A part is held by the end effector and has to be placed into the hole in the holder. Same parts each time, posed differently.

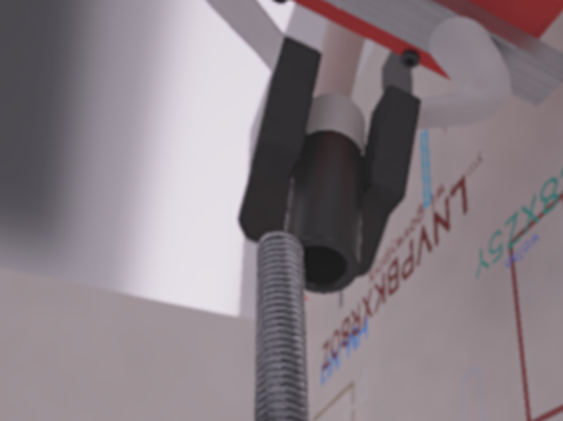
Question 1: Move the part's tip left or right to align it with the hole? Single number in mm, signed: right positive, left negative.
7.3
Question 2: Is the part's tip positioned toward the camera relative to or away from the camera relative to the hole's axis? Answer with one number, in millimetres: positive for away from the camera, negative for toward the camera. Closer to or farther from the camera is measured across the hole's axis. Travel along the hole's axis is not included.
-3.4
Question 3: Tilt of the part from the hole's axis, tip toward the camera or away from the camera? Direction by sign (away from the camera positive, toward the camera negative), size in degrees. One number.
3
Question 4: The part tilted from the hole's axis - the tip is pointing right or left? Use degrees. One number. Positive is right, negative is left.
-6
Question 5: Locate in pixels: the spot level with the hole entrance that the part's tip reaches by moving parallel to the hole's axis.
(280, 246)

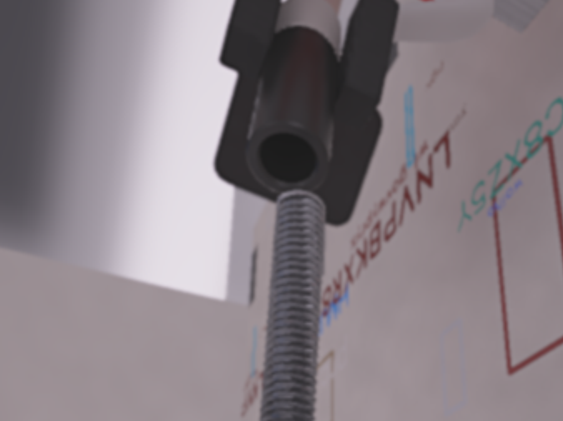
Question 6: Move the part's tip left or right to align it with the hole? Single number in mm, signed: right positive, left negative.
-3.1
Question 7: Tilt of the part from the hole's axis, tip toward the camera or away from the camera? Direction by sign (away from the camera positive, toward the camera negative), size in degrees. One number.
-11
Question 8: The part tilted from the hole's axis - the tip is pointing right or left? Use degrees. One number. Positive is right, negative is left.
-3
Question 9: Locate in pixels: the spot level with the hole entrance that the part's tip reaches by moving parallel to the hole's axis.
(306, 162)

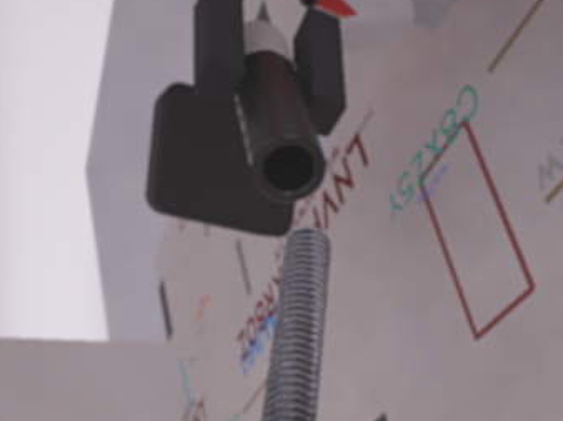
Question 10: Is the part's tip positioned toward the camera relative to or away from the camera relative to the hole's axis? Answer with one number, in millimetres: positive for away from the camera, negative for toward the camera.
0.6
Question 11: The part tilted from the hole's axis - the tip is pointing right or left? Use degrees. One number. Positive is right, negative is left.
15
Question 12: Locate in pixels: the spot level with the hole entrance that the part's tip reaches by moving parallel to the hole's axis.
(290, 173)

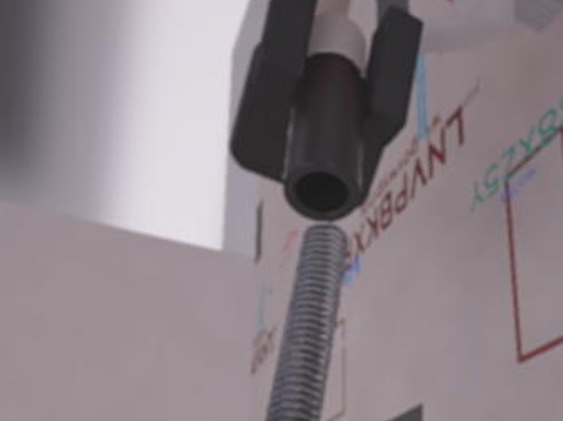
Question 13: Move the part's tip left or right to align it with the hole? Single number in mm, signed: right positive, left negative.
-1.3
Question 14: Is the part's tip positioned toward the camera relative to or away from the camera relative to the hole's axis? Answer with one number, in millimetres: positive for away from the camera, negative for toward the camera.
-2.2
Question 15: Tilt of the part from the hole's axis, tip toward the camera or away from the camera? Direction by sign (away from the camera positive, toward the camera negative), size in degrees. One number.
3
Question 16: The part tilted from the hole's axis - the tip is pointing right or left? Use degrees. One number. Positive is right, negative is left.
4
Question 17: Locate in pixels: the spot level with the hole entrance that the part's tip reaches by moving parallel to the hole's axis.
(329, 186)

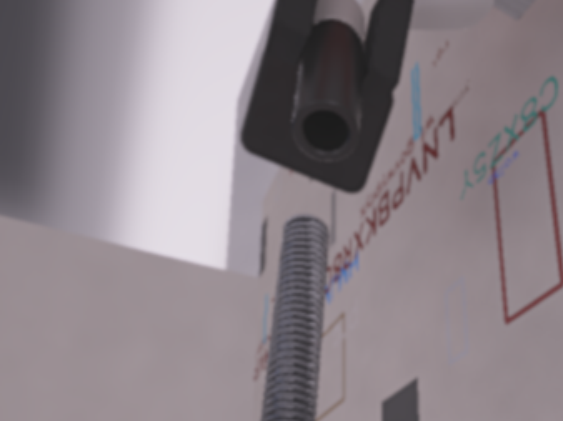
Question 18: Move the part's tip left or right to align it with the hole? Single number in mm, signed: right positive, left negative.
1.7
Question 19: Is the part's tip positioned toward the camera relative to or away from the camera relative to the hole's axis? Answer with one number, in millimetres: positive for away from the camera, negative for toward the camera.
-8.0
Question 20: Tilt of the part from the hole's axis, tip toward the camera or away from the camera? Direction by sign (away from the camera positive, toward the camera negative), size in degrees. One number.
-2
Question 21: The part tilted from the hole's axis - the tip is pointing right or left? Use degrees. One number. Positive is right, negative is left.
0
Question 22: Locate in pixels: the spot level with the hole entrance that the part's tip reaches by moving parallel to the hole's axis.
(320, 95)

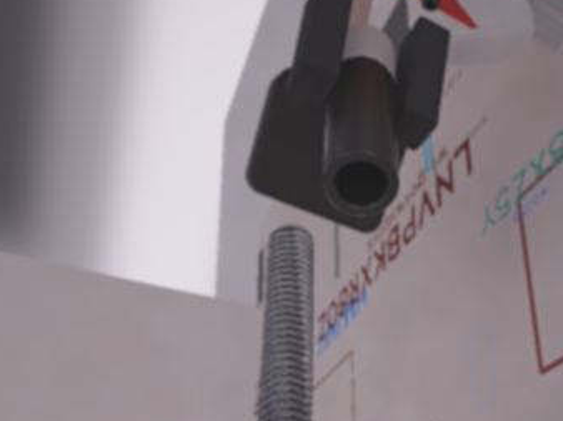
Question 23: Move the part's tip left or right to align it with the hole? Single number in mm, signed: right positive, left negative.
11.8
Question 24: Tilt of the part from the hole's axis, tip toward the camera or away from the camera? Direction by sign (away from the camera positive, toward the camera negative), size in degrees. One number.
0
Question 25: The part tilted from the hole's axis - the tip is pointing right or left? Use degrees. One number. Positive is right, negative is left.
-2
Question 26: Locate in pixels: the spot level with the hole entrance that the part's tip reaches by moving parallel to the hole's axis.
(296, 185)

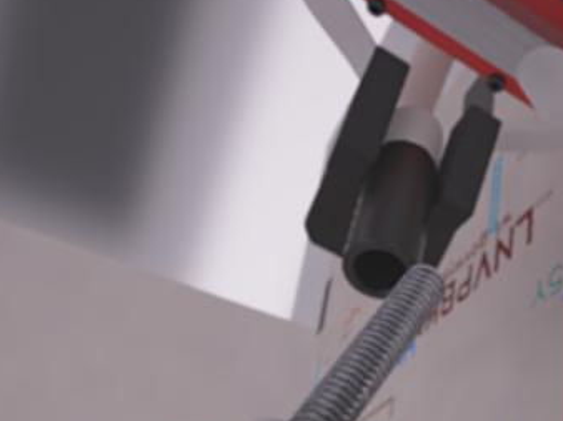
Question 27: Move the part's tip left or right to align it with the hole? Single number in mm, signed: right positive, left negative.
-8.7
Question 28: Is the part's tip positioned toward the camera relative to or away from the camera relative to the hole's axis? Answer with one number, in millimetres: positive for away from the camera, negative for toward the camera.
-3.0
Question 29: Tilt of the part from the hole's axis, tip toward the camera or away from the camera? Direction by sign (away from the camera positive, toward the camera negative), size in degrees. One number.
2
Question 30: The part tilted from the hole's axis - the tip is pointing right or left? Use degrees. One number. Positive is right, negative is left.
19
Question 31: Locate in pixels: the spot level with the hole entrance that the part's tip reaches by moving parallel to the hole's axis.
(429, 270)

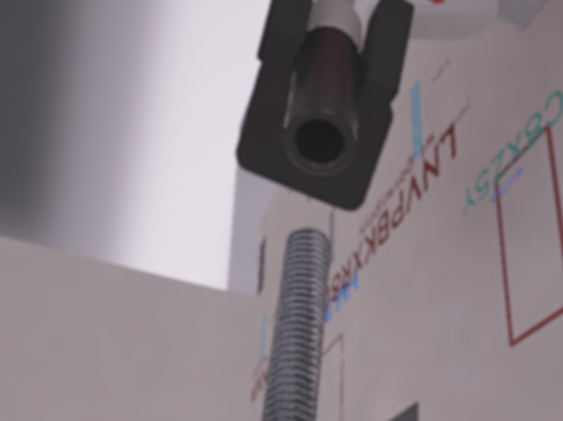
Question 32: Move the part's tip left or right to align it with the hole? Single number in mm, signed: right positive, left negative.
0.0
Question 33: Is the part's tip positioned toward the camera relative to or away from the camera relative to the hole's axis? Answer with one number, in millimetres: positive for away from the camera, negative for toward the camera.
0.0
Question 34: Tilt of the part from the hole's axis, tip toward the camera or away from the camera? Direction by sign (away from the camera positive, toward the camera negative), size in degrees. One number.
0
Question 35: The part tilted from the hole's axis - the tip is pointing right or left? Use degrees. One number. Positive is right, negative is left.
0
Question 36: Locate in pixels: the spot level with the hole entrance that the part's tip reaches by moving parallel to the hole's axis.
(319, 144)
